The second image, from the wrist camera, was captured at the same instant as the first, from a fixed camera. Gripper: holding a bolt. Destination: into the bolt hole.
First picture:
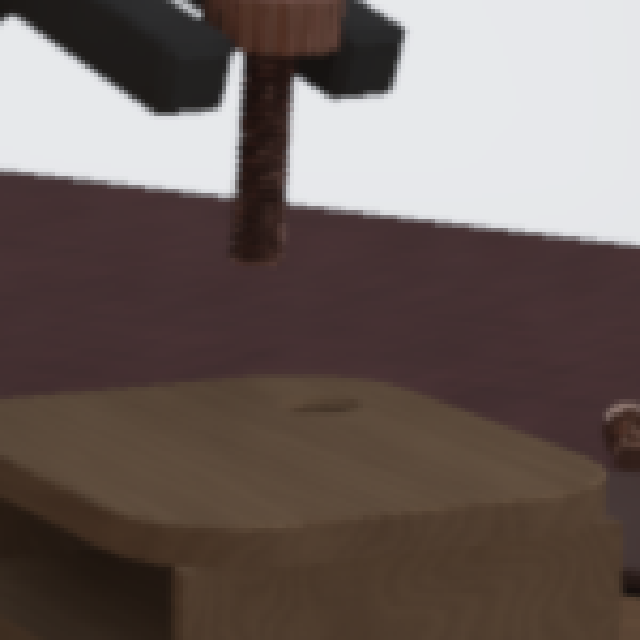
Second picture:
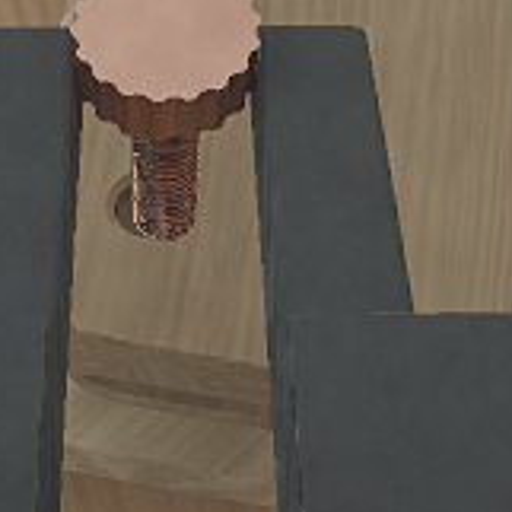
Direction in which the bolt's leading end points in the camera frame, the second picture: [-0.01, 0.53, 0.85]
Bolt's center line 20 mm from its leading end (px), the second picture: (165, 123)
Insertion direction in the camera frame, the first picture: [-0.02, 0.97, 0.24]

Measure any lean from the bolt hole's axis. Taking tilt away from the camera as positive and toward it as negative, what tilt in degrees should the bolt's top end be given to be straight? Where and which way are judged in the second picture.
-5°

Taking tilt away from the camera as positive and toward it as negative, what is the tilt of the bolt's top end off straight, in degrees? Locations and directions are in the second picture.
+5°
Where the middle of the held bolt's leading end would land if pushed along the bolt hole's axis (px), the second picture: (165, 276)

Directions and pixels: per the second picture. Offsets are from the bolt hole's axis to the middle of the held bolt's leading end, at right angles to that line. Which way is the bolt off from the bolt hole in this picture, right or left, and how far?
Right, 3 mm

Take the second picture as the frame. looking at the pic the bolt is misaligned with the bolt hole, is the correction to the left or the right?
to the left
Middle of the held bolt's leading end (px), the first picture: (256, 260)
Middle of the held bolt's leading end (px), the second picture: (165, 216)
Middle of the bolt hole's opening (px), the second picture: (145, 204)
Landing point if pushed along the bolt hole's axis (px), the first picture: (253, 393)
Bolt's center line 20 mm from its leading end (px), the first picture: (265, 117)

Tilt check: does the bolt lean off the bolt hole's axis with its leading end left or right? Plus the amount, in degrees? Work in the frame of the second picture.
0 degrees
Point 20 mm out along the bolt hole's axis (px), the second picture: (142, 133)
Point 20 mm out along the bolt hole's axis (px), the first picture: (322, 260)

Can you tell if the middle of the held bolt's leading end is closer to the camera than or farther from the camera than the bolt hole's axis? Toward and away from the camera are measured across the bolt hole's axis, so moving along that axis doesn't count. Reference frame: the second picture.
Closer

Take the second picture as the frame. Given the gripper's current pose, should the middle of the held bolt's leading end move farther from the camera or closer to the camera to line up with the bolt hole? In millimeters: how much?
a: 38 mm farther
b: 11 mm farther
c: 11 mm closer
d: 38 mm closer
b
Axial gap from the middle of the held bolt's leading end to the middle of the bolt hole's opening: 19 mm
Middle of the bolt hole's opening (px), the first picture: (319, 404)

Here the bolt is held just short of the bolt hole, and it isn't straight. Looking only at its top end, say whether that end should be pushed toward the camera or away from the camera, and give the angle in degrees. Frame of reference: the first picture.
Away from the camera, 4°

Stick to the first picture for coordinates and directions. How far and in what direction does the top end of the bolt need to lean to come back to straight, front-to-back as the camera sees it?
4° away from the camera

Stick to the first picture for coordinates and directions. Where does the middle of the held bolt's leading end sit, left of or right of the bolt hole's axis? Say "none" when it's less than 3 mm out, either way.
Left

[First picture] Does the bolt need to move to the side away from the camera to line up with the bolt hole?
No

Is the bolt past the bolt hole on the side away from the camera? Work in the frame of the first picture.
Yes
